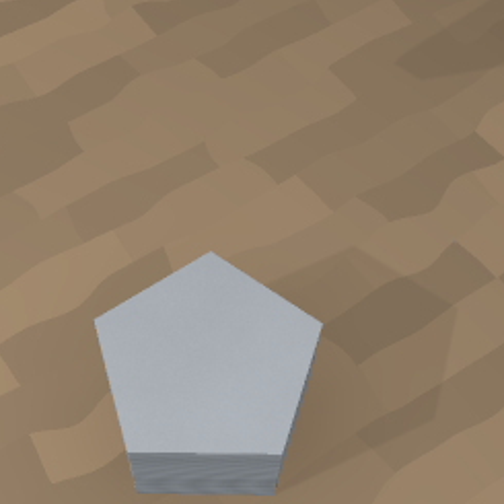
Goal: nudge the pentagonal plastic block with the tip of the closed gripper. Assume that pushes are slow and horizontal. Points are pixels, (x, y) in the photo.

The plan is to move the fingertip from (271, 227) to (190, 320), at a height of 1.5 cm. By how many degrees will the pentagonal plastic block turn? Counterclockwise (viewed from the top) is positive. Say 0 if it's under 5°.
18
